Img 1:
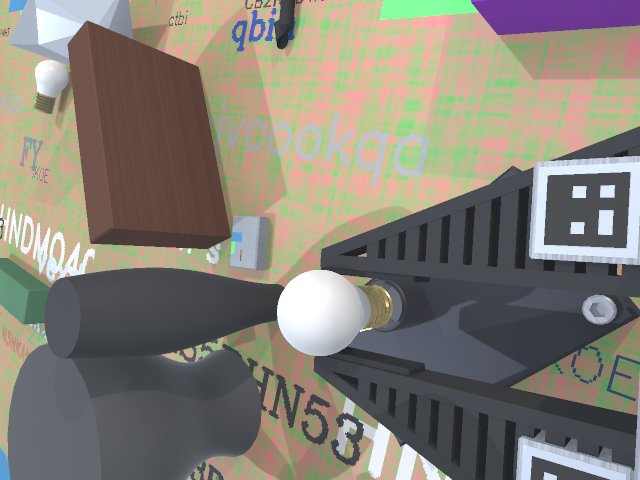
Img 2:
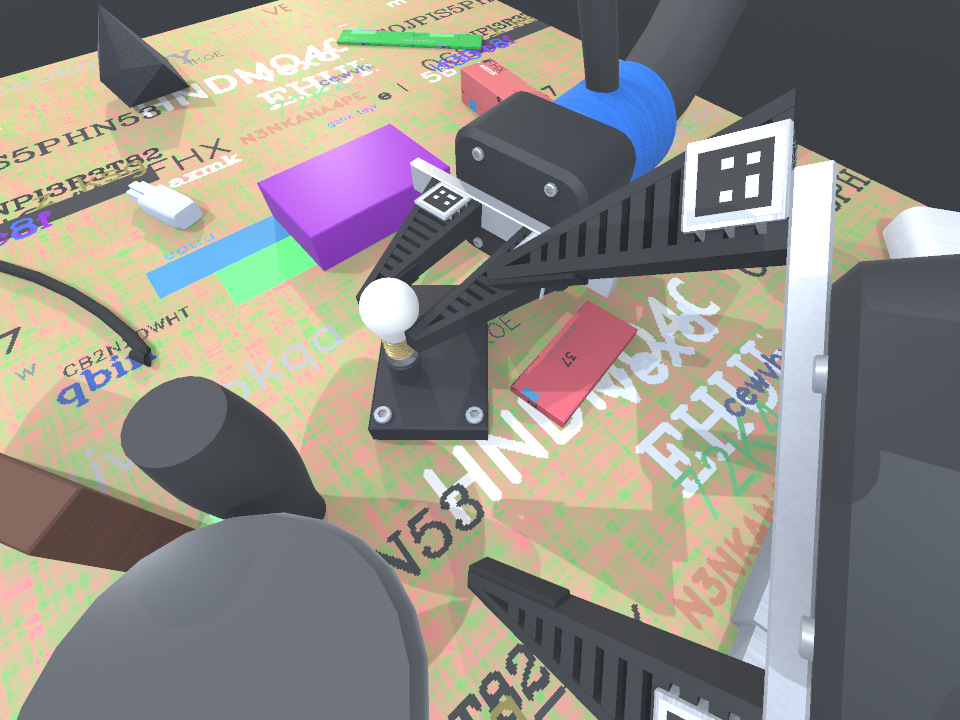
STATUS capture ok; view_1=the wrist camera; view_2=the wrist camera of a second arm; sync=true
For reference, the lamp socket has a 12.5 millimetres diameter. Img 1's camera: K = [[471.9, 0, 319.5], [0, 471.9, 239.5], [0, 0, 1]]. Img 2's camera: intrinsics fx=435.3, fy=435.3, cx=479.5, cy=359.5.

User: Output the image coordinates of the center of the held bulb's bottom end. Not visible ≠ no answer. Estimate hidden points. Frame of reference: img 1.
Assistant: (375, 306)
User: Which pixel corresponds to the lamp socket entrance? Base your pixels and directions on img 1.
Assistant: (382, 305)
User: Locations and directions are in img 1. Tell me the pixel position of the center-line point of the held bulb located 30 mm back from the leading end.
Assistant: (305, 313)
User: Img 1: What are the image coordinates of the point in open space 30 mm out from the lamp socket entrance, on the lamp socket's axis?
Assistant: (315, 312)
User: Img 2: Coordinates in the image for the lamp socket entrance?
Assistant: (402, 353)
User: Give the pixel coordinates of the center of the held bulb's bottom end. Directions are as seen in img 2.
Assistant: (400, 348)
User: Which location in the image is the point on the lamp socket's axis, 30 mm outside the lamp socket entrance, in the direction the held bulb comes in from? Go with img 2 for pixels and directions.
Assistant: (388, 304)
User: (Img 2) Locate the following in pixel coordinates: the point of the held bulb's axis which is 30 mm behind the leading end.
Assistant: (386, 297)
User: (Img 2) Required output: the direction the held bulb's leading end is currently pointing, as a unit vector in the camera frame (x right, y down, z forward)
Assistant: [0.00, 0.53, 0.85]
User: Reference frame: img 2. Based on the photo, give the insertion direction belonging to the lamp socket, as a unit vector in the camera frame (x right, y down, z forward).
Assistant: [0.00, 0.53, 0.85]
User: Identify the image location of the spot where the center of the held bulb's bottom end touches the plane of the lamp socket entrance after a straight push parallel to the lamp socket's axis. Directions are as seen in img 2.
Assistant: (402, 353)
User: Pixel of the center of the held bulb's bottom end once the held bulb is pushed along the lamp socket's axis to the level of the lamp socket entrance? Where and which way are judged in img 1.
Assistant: (382, 305)
